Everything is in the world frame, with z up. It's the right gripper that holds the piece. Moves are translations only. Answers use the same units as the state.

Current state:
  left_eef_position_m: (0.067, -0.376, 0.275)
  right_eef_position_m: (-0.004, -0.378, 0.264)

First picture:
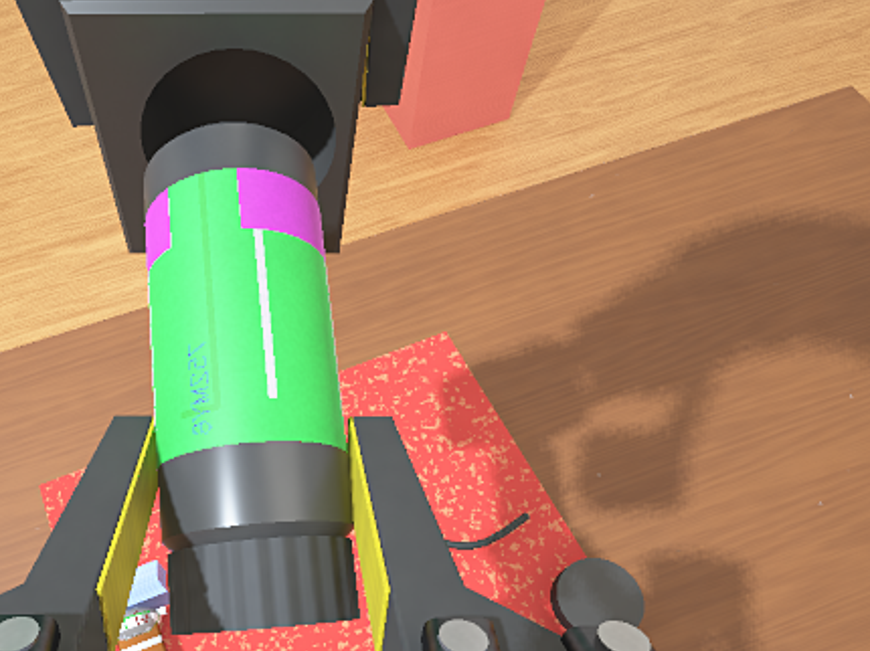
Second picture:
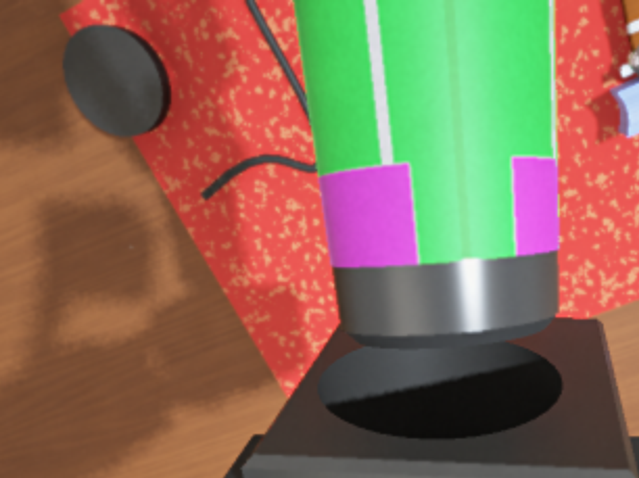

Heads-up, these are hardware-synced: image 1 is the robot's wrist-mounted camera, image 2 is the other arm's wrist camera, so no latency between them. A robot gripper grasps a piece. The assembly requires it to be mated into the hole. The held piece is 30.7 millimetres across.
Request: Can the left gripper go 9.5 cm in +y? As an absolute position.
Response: (0.067, -0.281, 0.275)
